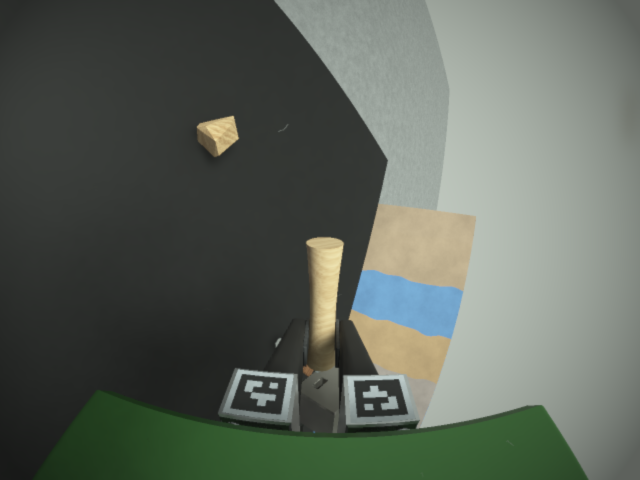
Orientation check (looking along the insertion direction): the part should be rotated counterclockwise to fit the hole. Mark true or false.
True
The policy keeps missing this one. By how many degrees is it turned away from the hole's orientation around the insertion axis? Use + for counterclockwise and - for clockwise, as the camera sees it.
-22°
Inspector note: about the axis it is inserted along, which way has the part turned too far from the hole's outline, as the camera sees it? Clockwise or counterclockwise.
clockwise
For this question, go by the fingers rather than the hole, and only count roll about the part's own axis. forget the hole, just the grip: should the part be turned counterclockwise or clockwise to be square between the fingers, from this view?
clockwise
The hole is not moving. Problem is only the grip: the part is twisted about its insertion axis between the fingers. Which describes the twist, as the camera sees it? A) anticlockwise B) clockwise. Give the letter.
A
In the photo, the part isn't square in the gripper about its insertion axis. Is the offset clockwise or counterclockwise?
Counterclockwise
